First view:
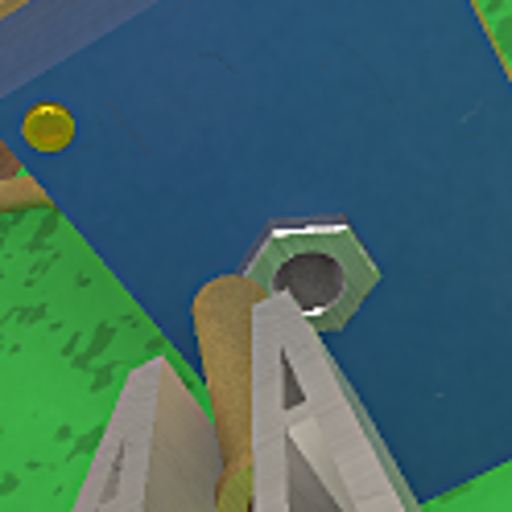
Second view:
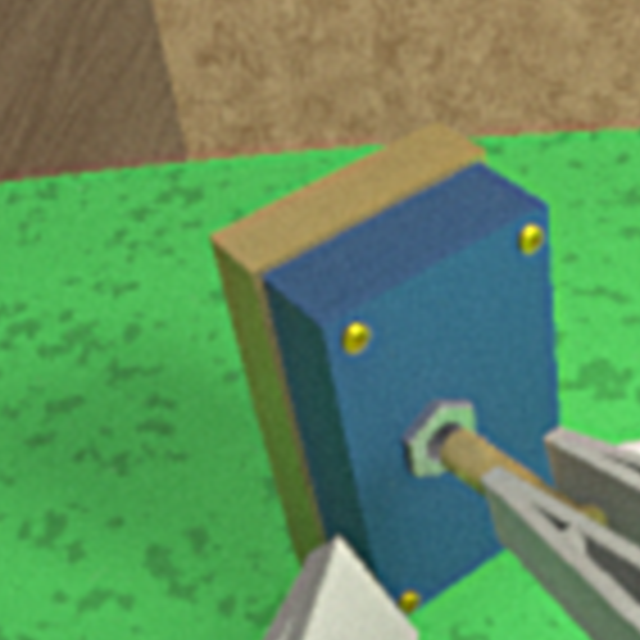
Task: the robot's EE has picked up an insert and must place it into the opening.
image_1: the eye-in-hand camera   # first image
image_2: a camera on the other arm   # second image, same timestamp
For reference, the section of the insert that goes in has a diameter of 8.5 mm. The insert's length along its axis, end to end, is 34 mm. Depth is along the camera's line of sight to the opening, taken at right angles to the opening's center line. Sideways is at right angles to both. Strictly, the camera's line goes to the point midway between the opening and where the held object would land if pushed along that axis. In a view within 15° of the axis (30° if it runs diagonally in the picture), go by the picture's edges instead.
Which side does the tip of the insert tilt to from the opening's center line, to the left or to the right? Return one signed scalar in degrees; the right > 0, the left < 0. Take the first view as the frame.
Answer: -1
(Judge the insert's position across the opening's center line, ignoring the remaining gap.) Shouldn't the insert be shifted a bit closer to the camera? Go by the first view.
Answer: No
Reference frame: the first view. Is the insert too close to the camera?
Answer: Yes.
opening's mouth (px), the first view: [308, 283]
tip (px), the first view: [230, 307]
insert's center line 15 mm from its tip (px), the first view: [249, 385]
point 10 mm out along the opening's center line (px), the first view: [323, 332]
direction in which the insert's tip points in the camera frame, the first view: [-0.14, -0.57, 0.81]
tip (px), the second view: [457, 449]
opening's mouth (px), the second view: [444, 441]
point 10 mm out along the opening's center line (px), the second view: [475, 468]
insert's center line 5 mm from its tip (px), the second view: [475, 462]
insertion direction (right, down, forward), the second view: [-0.68, -0.51, 0.52]
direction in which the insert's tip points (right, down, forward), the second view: [-0.71, -0.46, 0.54]
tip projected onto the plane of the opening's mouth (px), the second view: [413, 412]
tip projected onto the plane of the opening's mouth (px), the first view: [215, 239]
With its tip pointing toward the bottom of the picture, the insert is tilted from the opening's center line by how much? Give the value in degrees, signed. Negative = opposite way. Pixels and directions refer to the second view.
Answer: +3
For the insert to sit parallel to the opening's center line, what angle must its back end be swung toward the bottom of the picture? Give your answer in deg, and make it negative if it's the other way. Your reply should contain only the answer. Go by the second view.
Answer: +3
